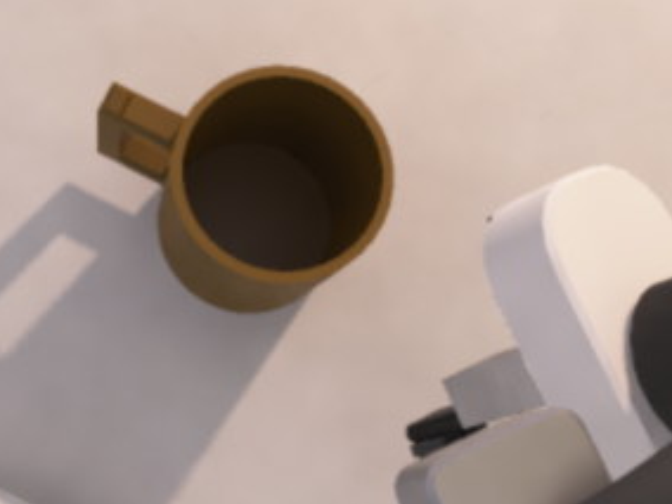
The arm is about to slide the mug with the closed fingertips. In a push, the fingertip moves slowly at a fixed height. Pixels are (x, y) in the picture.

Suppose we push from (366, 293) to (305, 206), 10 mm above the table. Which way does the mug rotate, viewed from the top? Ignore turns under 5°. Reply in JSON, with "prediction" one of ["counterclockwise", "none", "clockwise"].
{"prediction": "counterclockwise"}

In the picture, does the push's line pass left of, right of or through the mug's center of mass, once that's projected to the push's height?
Right of it

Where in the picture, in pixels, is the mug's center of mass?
(244, 195)
